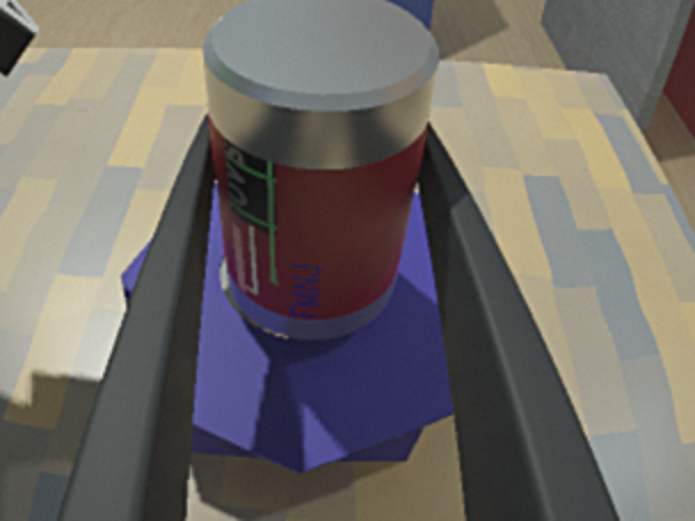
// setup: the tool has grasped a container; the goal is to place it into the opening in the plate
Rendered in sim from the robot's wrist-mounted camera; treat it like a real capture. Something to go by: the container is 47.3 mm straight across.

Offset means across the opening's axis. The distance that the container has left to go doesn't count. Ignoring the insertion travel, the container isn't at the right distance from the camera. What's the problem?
It's too close to the camera.

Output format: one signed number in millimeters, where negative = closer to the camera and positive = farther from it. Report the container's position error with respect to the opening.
-6

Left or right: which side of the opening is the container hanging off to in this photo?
right

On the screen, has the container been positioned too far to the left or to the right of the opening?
It has been positioned too far to the right.

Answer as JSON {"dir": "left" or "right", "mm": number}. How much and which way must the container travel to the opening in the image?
{"dir": "left", "mm": 3}
